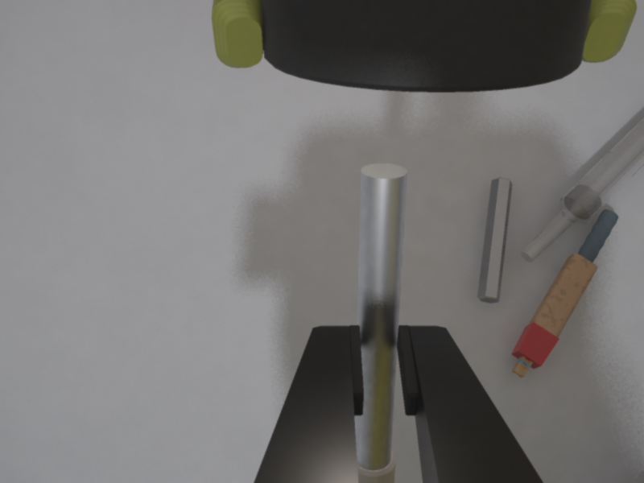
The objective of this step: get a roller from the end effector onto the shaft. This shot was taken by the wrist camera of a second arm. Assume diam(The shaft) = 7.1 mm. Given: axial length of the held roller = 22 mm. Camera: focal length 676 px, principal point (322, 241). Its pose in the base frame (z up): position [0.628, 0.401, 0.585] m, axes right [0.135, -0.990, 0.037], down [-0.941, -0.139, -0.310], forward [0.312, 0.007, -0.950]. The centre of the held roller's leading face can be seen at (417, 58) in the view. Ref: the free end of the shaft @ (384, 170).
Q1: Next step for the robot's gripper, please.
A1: Move the roller 4 mm left and 4 mm to the near side. Then slide it straight on.
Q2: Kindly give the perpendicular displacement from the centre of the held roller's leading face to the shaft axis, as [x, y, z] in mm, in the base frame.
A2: [-2.9, 4.4, 2.2]
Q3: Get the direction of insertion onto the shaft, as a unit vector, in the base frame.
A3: [-0.71, -0.12, -0.69]
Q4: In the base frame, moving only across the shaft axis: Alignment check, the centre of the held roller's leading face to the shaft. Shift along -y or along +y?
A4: +y
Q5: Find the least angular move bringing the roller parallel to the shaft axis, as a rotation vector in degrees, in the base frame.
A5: [0, 0, 0]
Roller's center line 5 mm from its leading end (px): (419, 23)
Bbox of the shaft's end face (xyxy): [361, 163, 407, 178]
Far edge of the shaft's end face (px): (384, 163)
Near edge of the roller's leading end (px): (419, 93)
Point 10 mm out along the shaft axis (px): (386, 106)
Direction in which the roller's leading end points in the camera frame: [0.00, 0.90, 0.43]
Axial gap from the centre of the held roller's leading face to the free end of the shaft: 16 mm
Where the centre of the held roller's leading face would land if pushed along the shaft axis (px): (411, 163)
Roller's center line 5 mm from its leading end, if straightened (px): (419, 23)
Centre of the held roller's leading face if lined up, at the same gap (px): (388, 62)
